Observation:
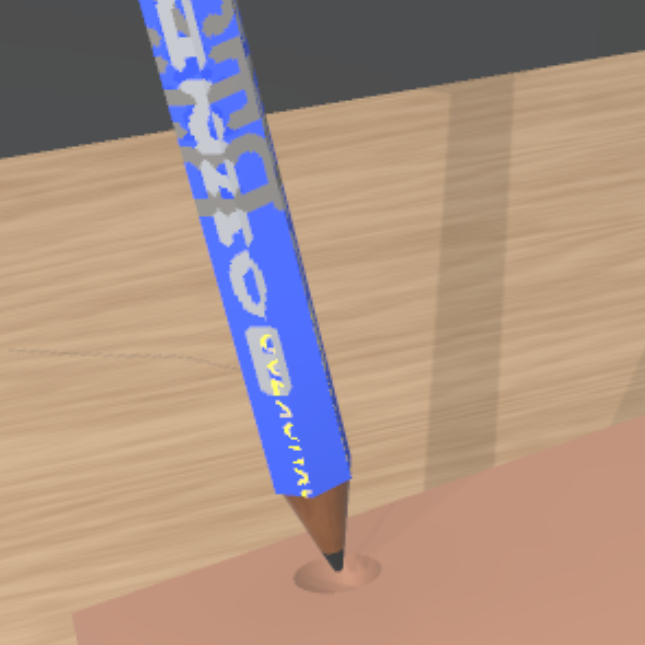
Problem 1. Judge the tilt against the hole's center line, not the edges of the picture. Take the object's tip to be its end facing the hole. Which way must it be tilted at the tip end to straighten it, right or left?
left
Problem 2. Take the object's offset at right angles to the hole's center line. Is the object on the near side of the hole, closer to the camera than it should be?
Yes
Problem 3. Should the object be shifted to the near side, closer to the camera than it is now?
No
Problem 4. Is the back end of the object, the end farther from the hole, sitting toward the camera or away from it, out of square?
Toward the camera
